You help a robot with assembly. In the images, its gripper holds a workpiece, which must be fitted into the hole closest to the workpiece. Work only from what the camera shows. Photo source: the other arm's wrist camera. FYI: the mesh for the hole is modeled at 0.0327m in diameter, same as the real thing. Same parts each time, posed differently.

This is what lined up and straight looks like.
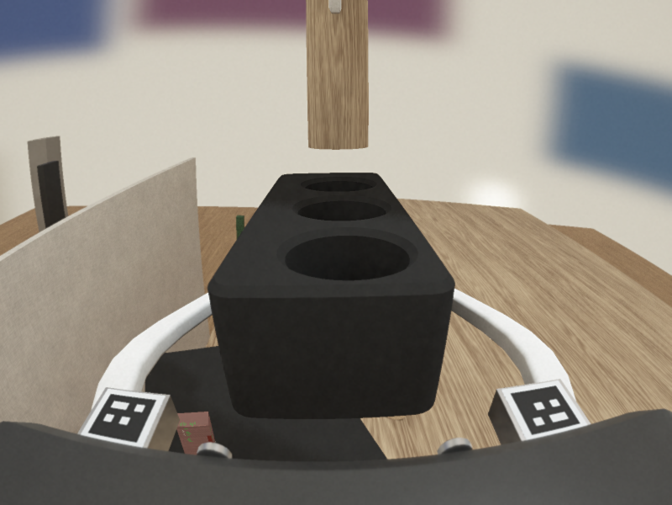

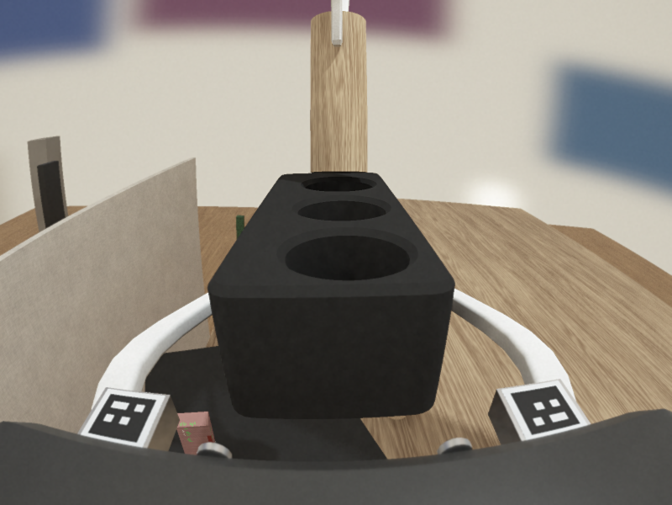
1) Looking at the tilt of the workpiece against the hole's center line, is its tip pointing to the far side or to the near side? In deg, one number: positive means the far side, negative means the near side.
-12

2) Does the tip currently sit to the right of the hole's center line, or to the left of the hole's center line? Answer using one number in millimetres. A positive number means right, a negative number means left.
0

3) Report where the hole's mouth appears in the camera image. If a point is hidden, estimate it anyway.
[338, 183]

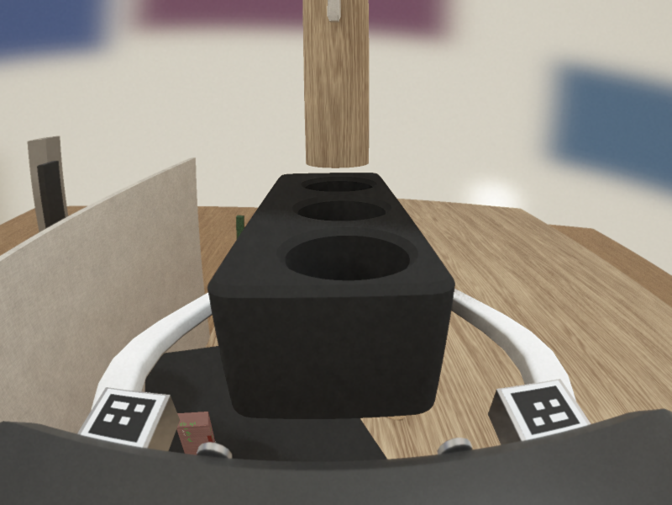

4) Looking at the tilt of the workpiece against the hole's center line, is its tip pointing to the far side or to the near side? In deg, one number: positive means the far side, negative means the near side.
1

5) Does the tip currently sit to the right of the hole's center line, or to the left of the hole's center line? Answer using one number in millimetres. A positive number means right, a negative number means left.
-1

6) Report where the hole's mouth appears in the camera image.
[338, 183]

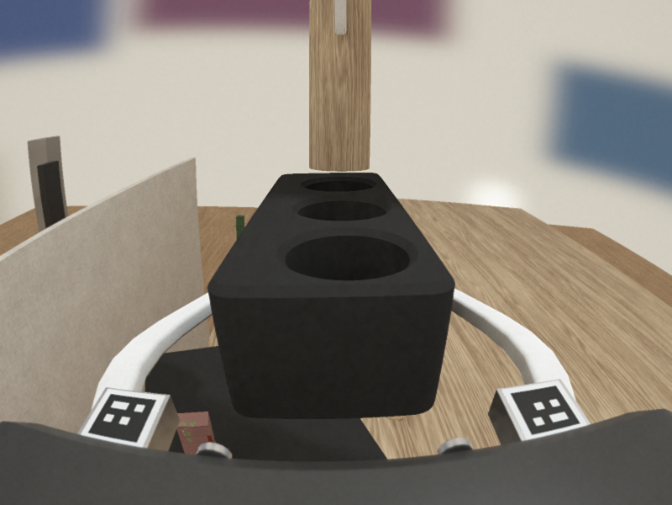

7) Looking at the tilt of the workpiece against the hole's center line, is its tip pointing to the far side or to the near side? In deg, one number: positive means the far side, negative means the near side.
-2

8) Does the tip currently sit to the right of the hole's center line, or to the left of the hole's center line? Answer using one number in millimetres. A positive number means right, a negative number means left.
0

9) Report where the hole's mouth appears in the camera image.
[338, 183]

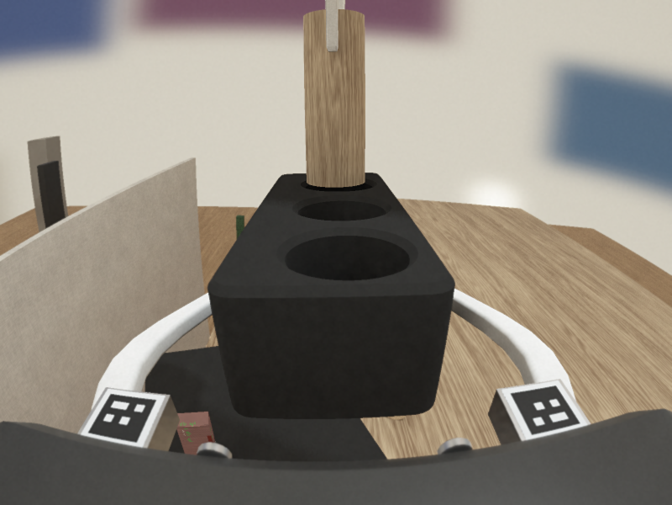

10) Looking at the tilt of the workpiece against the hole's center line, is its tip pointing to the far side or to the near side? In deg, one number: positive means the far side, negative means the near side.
0

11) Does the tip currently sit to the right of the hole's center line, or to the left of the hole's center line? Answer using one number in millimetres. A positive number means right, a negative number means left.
-1

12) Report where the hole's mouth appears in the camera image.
[338, 183]

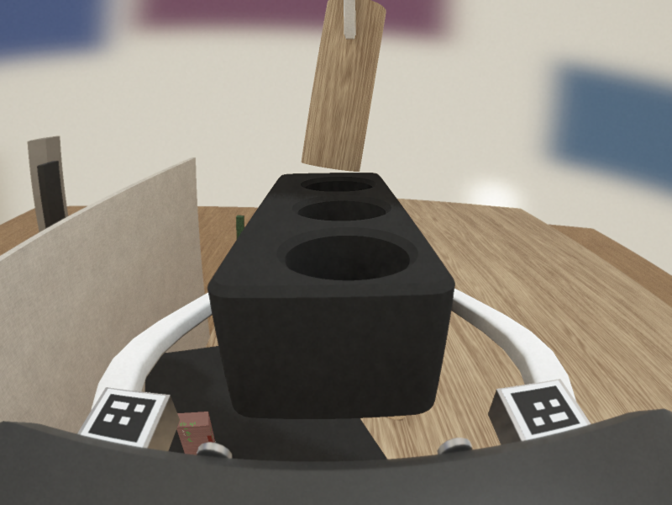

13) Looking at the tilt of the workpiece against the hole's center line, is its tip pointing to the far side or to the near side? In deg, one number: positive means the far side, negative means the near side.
-5

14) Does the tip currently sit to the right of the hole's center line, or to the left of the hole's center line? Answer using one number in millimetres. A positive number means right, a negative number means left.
-4

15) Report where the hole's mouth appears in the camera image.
[338, 183]

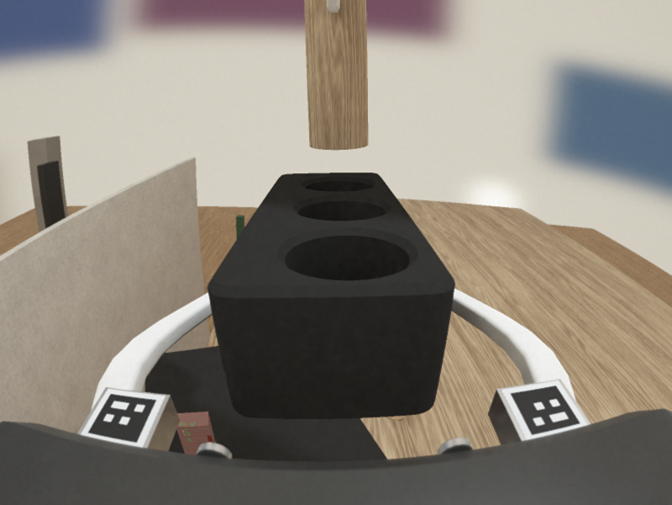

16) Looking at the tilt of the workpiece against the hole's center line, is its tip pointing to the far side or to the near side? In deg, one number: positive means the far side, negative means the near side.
4

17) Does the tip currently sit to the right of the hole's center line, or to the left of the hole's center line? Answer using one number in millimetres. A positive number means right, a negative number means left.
0

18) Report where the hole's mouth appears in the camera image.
[338, 183]

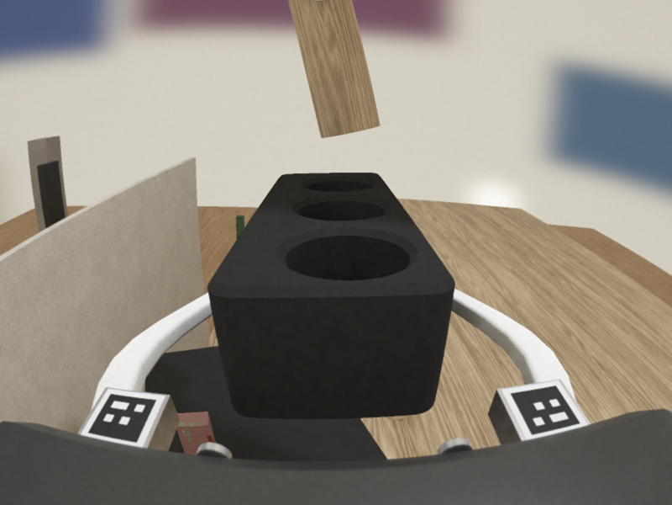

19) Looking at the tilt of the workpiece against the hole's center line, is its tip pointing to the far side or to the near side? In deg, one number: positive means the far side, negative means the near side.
0

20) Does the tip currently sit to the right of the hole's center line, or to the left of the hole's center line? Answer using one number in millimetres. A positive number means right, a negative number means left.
6

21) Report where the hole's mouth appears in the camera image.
[338, 183]
